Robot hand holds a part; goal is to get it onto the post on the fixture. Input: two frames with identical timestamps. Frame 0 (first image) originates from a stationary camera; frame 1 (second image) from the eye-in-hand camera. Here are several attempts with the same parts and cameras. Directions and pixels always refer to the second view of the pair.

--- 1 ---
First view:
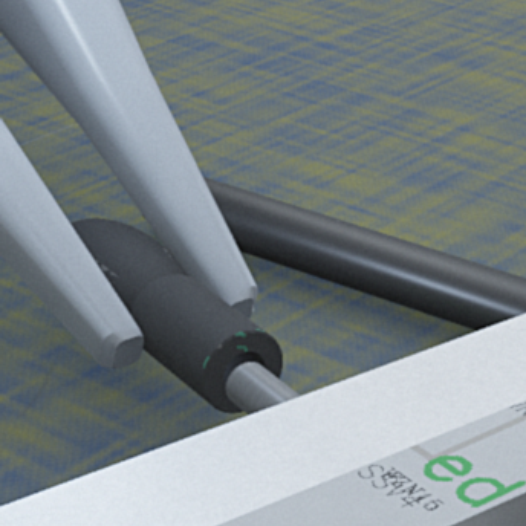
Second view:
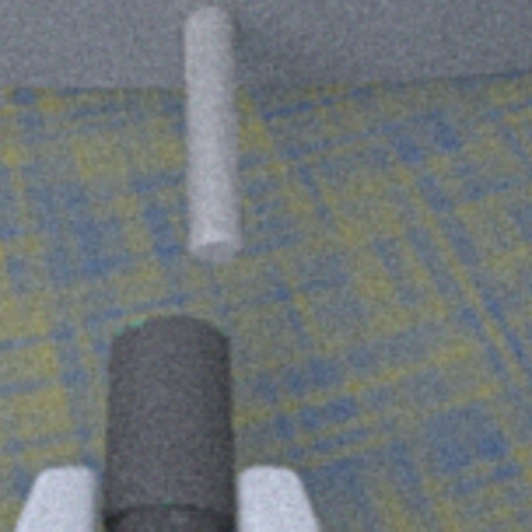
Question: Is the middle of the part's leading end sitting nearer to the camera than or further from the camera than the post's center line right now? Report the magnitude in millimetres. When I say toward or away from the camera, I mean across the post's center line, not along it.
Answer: 4.3 mm further
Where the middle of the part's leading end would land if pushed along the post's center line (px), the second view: [170, 277]

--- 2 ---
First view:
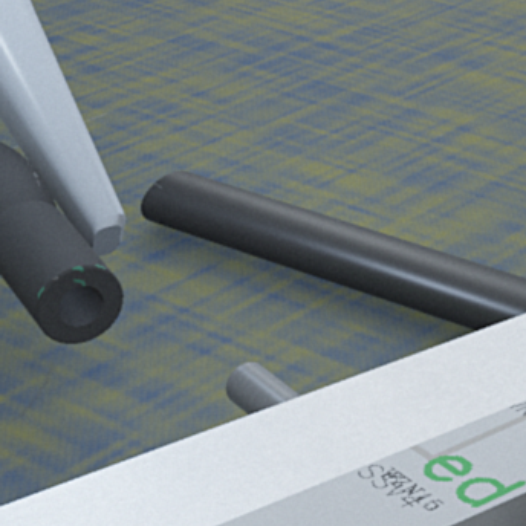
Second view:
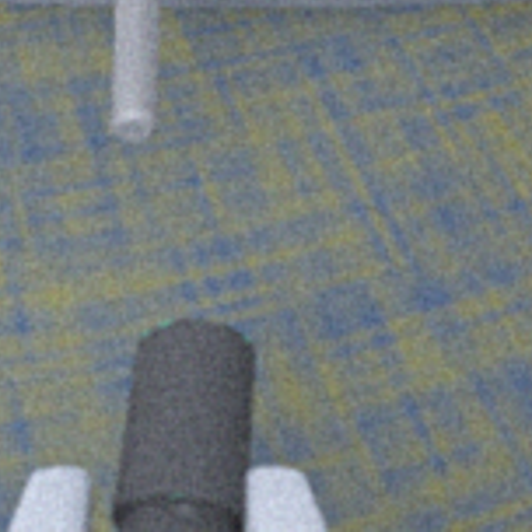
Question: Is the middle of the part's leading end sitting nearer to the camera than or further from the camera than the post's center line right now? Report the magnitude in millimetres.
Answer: 0.3 mm further
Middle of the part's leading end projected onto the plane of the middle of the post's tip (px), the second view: [192, 132]

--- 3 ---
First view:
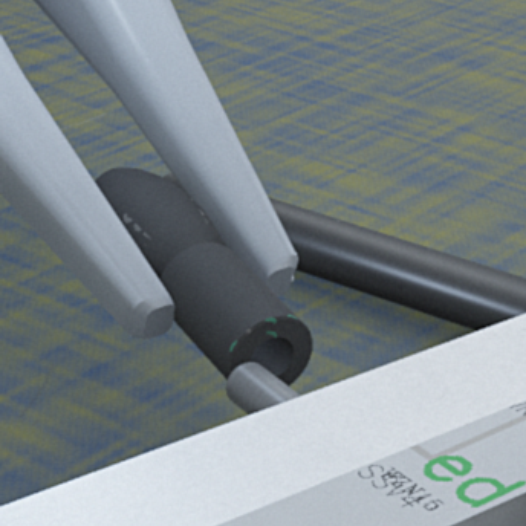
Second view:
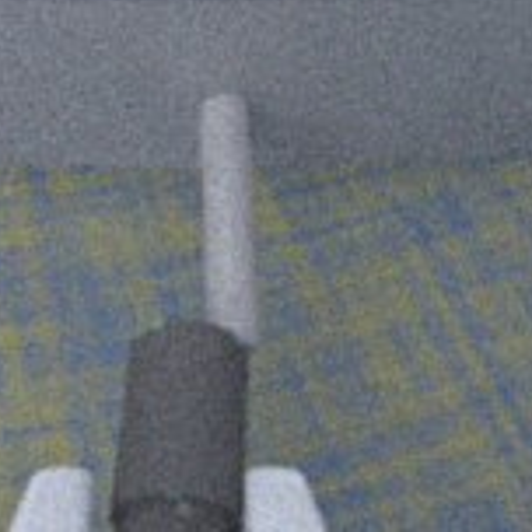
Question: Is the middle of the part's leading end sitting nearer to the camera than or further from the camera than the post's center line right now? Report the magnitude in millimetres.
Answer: 1.4 mm nearer
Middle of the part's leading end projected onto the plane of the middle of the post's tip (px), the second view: [188, 345]

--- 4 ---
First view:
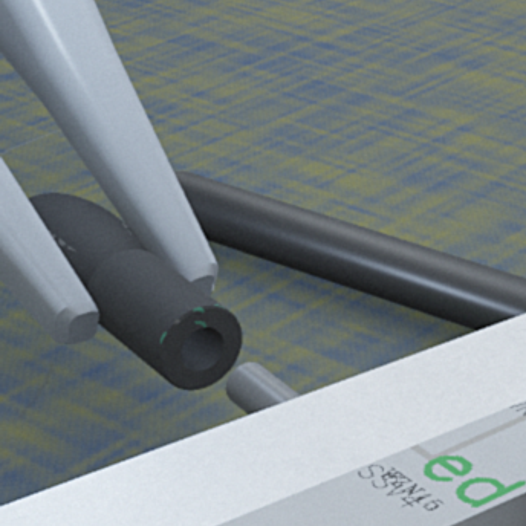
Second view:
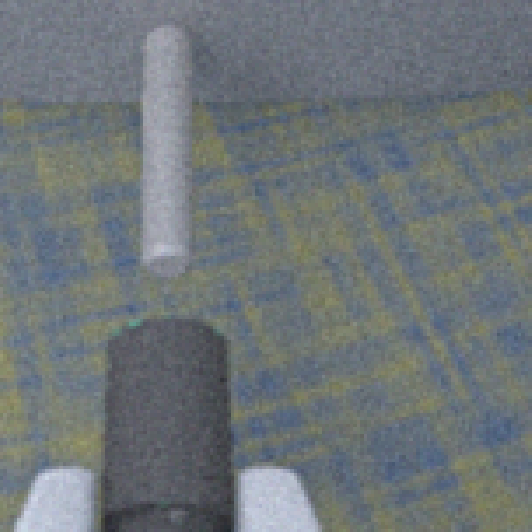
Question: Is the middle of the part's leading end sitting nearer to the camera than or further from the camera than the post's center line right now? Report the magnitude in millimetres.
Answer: 0.0 mm
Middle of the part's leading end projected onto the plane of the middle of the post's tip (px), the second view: [168, 265]

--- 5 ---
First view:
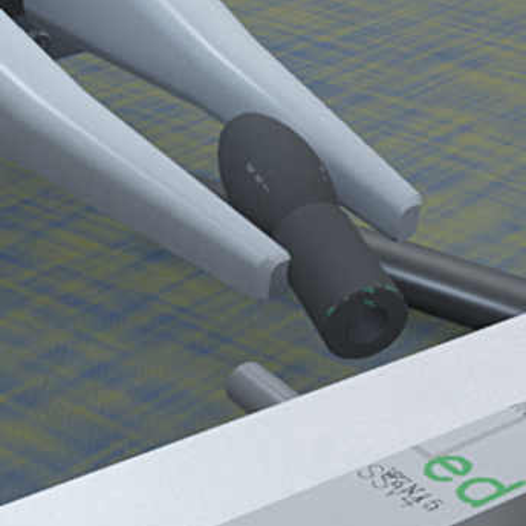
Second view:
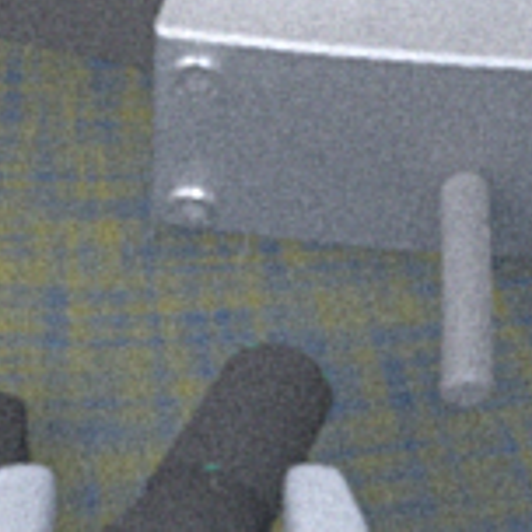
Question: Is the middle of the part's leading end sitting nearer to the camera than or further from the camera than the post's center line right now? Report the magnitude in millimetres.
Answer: 1.9 mm nearer
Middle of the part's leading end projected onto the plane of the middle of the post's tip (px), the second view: [280, 374]

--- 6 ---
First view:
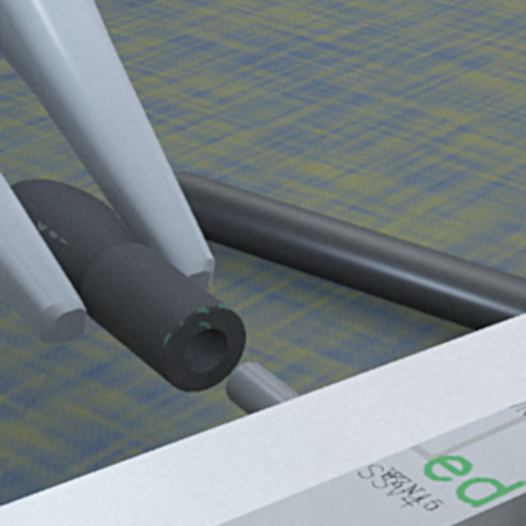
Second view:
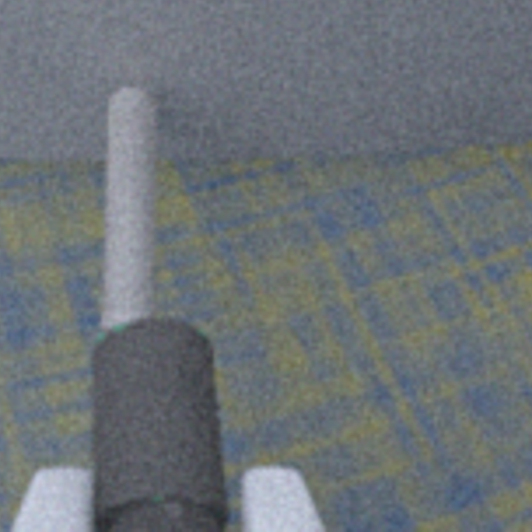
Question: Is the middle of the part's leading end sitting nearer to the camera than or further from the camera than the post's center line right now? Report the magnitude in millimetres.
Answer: 3.2 mm nearer
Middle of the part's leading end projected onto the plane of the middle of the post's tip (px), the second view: [152, 315]
